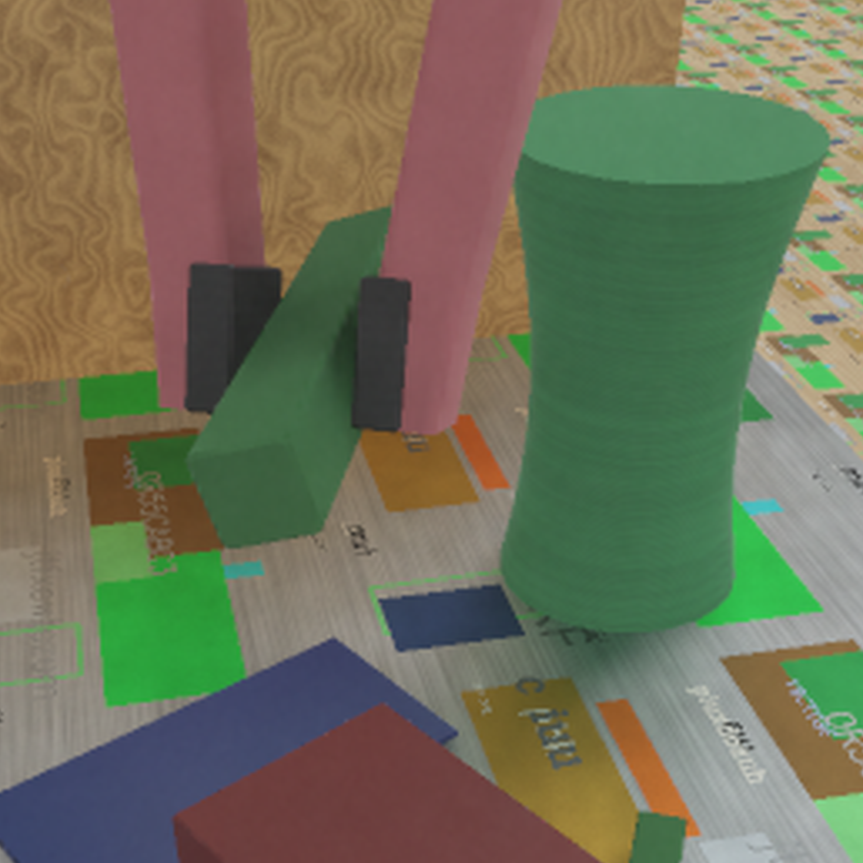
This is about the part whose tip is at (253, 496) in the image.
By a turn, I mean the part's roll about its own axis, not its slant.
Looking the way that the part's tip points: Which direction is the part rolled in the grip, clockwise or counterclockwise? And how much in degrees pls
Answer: Clockwise, 17 degrees
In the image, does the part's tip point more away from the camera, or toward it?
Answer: Toward
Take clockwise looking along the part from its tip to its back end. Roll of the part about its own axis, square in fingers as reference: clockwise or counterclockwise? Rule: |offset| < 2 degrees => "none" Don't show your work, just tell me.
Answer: Counterclockwise
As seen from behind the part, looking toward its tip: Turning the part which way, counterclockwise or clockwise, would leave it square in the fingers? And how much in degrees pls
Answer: Counterclockwise, 17 degrees
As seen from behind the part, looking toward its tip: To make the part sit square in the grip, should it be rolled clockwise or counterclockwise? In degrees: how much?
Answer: Counterclockwise, 17 degrees
